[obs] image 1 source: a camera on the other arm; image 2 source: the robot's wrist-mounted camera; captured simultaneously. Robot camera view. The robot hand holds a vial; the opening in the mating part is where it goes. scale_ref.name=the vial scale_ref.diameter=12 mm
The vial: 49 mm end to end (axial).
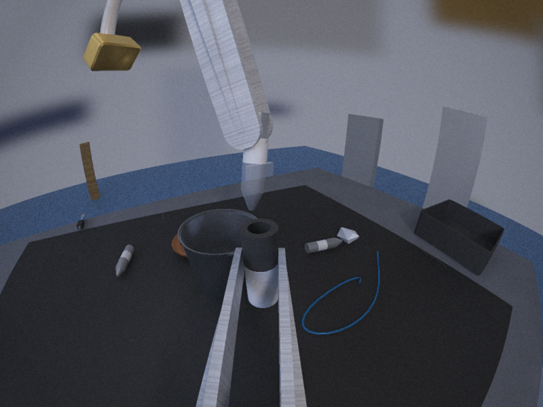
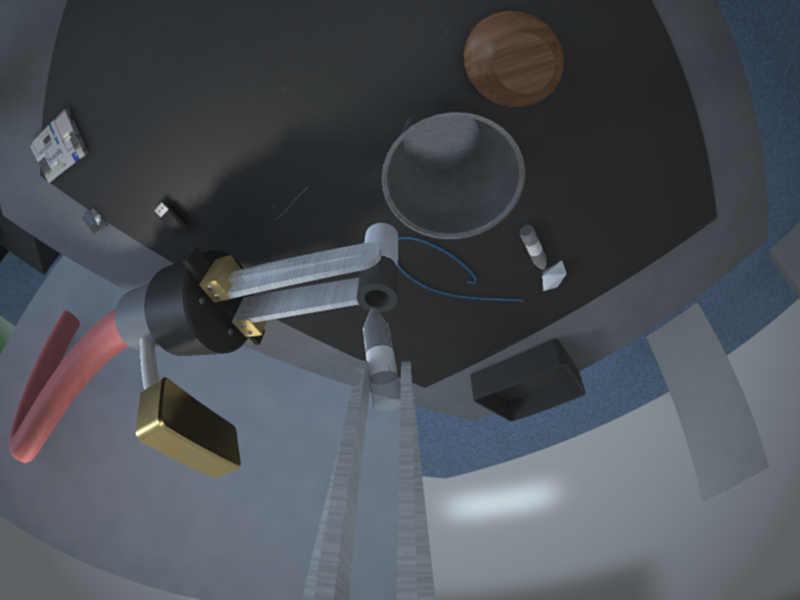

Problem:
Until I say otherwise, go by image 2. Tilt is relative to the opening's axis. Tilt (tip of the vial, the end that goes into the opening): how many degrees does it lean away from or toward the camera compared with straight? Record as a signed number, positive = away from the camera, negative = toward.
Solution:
-2°

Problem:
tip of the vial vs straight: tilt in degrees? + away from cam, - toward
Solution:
-2°

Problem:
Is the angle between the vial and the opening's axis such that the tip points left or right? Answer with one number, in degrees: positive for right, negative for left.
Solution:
-10

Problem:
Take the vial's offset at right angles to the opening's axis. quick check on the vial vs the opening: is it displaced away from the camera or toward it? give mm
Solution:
toward the camera, 3.3 mm

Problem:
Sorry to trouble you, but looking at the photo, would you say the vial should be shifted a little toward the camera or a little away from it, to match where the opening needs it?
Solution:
away
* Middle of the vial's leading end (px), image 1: (251, 209)
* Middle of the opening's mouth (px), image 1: (259, 227)
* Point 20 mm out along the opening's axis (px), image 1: (257, 193)
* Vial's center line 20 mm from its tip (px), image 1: (253, 171)
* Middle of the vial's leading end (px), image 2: (373, 310)
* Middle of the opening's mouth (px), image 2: (376, 298)
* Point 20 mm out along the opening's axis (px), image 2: (374, 329)
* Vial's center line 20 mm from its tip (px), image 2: (378, 344)
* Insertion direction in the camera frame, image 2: [-0.01, -0.71, 0.70]
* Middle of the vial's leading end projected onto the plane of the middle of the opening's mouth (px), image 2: (374, 294)
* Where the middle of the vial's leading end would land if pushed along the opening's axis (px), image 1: (252, 227)
